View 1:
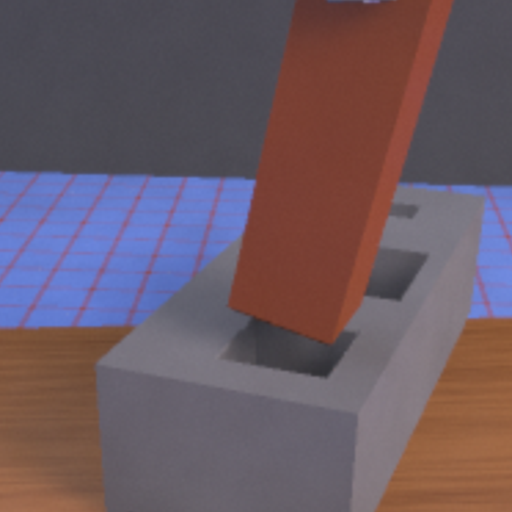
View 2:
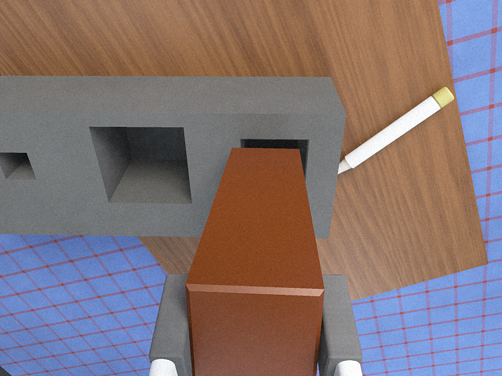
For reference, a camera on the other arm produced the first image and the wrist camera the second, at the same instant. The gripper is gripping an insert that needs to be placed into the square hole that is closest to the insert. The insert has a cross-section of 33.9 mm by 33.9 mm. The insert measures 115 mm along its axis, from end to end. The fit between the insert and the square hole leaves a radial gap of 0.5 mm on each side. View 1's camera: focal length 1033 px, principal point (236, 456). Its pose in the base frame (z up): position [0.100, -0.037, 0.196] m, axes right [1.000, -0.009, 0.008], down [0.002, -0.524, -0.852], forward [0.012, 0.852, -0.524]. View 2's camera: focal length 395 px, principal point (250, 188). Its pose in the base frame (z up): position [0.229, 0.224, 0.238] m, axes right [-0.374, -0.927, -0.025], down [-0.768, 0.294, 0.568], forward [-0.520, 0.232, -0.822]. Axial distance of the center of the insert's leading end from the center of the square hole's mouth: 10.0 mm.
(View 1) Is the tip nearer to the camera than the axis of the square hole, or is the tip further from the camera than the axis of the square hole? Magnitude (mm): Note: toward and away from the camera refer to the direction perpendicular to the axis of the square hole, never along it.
4 mm further
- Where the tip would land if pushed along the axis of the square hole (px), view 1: (294, 338)

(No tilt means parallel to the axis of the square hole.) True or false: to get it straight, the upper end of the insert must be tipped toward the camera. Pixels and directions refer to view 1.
False

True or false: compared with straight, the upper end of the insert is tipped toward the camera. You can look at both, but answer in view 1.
True
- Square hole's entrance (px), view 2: (273, 168)
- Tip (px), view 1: (295, 309)

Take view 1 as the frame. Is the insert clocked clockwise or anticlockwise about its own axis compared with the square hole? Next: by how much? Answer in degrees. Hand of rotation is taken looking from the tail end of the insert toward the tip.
0.0°

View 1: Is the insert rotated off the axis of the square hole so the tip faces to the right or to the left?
Left

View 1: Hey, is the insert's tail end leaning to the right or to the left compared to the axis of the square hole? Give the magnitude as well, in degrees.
11.5° right
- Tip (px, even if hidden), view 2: (264, 178)
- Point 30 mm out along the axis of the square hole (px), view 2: (274, 201)

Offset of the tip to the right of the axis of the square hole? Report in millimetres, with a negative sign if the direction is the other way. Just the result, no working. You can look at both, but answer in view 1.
1

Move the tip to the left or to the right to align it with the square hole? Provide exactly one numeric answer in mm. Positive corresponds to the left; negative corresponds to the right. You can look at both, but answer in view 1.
1
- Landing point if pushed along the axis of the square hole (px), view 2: (264, 168)
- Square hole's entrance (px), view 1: (289, 343)

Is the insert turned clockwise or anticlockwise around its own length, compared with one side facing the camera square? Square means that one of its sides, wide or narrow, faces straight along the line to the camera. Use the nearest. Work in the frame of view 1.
Clockwise
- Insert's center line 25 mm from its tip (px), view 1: (315, 235)
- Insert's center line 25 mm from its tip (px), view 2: (263, 198)

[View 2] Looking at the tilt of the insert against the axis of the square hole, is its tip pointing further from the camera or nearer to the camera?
Further

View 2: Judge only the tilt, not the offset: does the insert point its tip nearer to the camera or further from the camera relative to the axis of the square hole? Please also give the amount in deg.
11.6° further
